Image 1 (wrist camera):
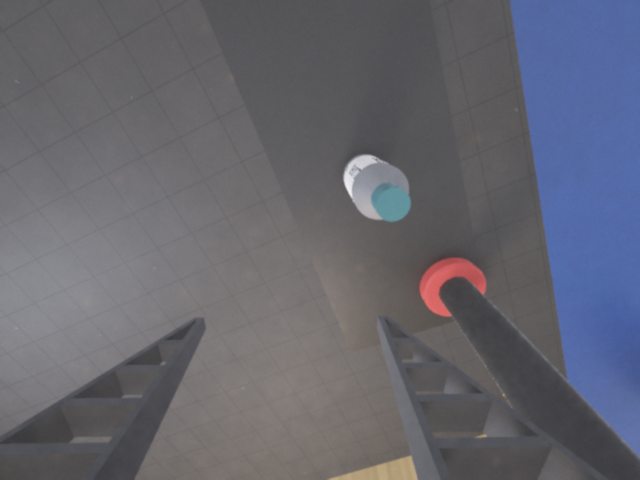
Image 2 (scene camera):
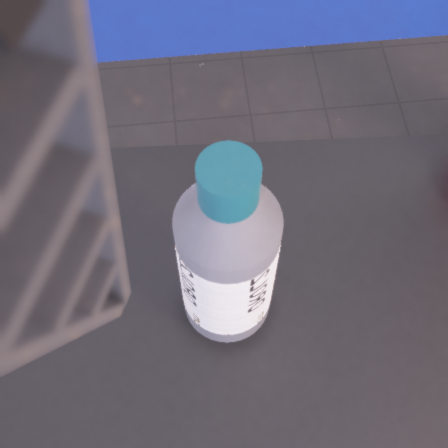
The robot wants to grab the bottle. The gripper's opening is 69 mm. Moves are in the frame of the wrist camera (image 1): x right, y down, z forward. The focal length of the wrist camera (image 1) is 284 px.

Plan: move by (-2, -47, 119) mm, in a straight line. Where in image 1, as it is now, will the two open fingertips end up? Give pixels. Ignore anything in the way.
(261, 222) and (345, 222)

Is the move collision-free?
Yes.

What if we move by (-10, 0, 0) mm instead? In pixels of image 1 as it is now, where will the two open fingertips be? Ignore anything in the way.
(179, 323) and (351, 321)

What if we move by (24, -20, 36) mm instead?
(277, 265) and (408, 264)

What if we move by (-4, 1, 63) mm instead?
(240, 295) and (351, 295)

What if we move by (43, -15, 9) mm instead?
(312, 282) and (471, 281)

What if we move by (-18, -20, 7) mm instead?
(169, 270) and (332, 269)

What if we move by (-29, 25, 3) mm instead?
(138, 381) and (306, 379)

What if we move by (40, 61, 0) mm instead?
(305, 474) and (477, 472)
